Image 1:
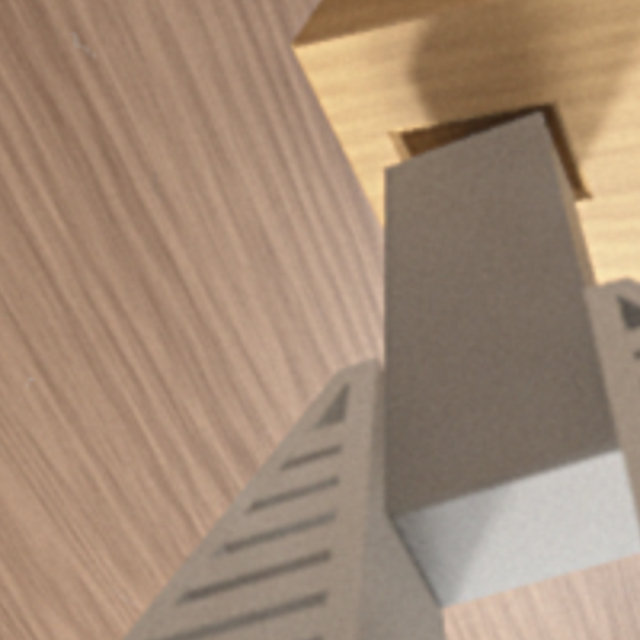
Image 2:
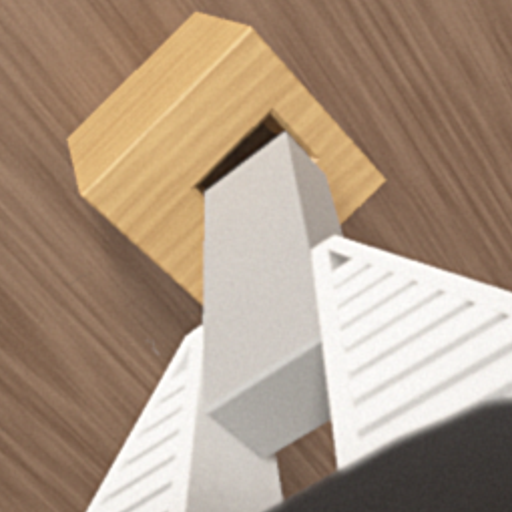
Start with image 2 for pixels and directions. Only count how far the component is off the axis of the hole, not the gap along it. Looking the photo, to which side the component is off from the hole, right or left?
Right

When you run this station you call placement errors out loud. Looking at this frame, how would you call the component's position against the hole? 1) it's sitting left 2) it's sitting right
2

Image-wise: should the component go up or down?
Up

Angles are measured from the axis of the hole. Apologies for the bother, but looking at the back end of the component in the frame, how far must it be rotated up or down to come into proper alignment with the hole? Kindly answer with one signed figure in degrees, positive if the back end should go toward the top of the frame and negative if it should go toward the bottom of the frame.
+13.5°

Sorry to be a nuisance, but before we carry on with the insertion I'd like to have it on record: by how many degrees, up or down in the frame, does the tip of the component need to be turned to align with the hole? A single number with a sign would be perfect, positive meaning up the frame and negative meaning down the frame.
-13.5°

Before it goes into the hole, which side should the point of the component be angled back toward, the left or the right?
It should be angled back toward the left.

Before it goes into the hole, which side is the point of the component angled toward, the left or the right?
It's angled toward the right.

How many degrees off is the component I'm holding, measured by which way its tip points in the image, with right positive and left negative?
13.1°
